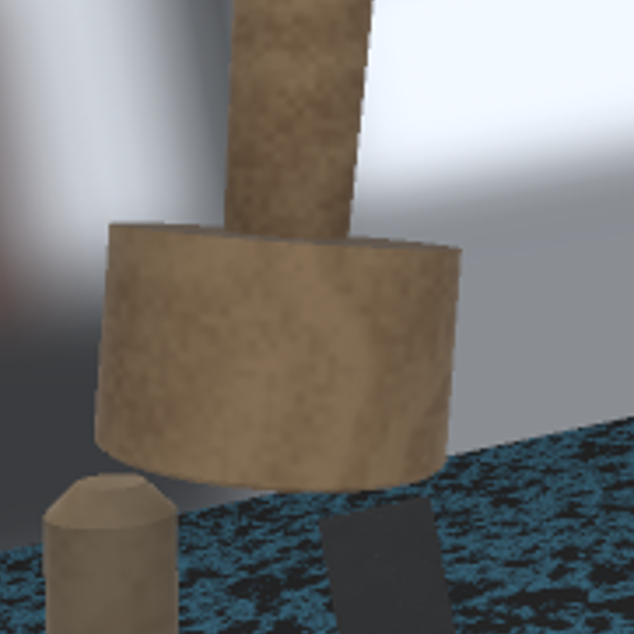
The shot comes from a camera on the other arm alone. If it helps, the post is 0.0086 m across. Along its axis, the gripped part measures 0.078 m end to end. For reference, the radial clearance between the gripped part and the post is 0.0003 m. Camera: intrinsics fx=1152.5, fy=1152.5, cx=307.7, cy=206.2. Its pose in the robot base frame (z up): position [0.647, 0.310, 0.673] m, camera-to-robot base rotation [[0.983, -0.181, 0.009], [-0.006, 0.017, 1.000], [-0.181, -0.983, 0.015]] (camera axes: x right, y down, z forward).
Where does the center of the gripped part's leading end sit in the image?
(270, 447)

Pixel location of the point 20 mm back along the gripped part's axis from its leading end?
(296, 94)

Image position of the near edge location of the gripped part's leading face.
(285, 493)

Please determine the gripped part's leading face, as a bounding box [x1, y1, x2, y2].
[94, 413, 445, 493]

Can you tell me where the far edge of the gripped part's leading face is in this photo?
(259, 414)

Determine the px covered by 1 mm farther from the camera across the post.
3.4

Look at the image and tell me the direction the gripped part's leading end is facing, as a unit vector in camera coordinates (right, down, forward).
[-0.07, 1.00, 0.01]

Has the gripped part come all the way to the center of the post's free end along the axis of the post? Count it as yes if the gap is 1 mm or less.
no

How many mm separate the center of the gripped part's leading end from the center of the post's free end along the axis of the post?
4.1 mm

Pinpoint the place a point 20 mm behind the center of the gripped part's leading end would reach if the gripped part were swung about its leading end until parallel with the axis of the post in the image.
(263, 94)

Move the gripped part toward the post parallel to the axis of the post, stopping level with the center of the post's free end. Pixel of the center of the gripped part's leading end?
(271, 520)

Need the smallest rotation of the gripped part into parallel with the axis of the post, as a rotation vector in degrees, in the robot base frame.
[-1, -5, 0]

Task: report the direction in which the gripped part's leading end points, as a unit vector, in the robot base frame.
[-0.25, 0.02, -0.97]

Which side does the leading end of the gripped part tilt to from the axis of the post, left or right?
left

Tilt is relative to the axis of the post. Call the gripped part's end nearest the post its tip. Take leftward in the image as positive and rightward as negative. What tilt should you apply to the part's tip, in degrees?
-5°

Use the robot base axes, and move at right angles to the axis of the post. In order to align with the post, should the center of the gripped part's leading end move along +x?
no

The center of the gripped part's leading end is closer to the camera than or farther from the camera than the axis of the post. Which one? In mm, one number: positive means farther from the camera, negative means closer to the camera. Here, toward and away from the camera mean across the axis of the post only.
-12.0

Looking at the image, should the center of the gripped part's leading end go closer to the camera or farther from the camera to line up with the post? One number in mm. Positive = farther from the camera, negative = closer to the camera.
12.0

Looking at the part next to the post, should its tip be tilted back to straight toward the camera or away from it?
Its tip should be tilted back toward the camera.

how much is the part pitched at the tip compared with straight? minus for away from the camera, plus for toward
-2°

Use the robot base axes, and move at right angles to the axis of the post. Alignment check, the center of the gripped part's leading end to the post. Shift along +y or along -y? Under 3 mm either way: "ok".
+y
